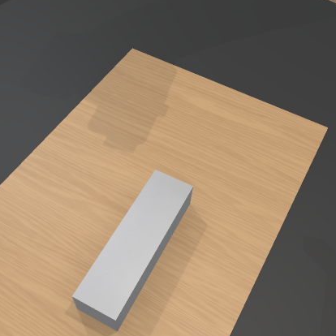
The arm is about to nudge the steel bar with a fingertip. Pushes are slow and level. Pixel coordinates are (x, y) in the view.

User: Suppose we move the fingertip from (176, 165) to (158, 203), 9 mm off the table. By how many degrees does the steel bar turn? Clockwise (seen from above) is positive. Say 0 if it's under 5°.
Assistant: 0
